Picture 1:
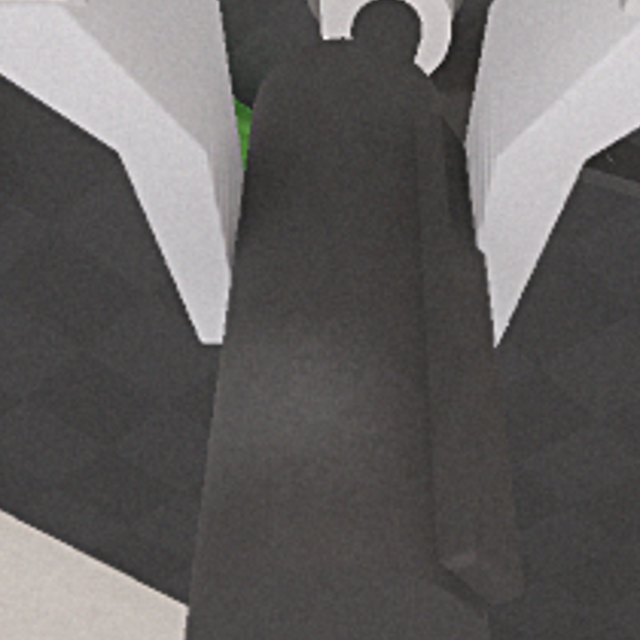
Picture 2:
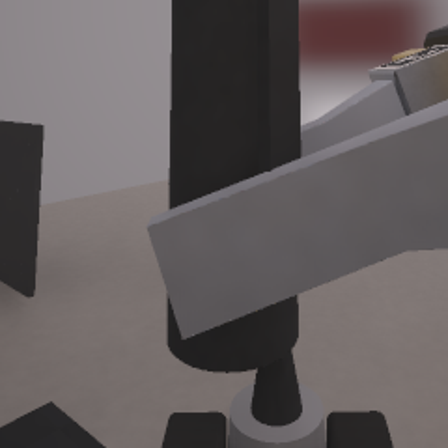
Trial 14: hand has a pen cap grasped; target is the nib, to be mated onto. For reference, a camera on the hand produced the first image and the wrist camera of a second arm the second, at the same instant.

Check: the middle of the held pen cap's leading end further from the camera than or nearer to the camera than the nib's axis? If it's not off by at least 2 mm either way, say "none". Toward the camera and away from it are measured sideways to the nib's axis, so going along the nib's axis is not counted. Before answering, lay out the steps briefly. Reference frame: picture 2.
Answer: Picture 2: leading end at [233, 334], nib at [275, 347]
Picture 1: leading end at [347, 127], nib at [387, 72]
Let g be the gap along the axis, d the offset away from picture 2's camera, and s the offset to the right in picture 2
s ≈ -6.0 mm
In picture 2 it looks 1.5 mm out along the axis: 0.89 g + 0.45 d + 0.02 s = 1.5
In picture 1 it looks -4.0 mm across the axis (right is positive): -0.99 d + 0.12 s = -4.0
Solving: g = 0.1 mm, d = 3.3 mm
=> further
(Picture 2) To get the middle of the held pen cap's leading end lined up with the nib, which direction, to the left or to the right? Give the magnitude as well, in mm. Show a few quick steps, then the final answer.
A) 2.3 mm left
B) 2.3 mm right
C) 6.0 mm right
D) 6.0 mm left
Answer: Leading end at [233, 334], nib at [275, 347]
Gap along the axis ≈ 0.2 mm
Pushed straight on, it lands at [233, 335]
Its miss has a component of 42.5 px to the left
Scale that way ≈ 7.09 px/mm
Offset = 42.5 / 7.09 = 6.0 mm
=> C
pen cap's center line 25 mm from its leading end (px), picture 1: [344, 298]
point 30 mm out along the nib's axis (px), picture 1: [392, 284]
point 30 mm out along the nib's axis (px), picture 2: [273, 124]
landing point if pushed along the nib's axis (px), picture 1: [347, 126]
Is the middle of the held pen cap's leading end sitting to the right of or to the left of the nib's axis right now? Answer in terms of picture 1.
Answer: left
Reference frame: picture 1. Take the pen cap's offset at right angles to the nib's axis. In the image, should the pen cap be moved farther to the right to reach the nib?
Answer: Yes
